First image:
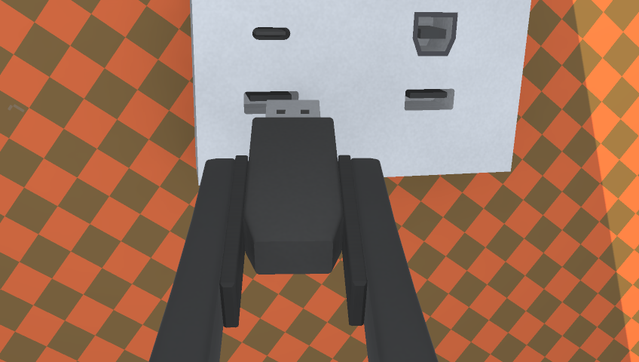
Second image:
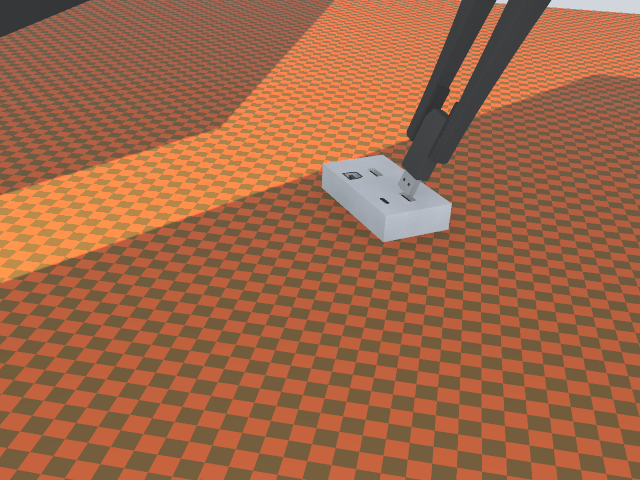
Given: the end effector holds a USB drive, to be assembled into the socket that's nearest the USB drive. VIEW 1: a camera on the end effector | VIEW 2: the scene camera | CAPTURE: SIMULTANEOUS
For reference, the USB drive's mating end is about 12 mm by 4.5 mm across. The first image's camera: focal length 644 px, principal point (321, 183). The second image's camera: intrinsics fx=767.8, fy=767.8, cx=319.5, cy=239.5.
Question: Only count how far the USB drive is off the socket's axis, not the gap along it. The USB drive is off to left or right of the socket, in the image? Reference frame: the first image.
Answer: Right

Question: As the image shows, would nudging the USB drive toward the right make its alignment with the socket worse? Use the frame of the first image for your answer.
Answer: Yes

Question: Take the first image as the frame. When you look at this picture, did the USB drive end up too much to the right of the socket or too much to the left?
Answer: right

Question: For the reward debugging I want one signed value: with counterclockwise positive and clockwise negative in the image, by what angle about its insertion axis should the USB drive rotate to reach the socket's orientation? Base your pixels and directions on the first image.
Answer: -2°

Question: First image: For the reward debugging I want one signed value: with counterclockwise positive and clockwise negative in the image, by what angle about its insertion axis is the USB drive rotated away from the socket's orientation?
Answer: 2°

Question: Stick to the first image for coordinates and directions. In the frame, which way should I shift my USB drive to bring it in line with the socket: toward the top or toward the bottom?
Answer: top

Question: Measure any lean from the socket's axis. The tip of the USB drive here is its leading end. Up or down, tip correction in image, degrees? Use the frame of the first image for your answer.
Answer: Down 17°

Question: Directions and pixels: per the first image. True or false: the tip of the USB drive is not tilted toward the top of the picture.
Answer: False

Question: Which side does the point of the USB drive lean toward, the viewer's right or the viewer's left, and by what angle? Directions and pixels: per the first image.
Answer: The viewer's right, 10°

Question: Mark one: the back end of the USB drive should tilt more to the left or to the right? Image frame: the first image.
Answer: right
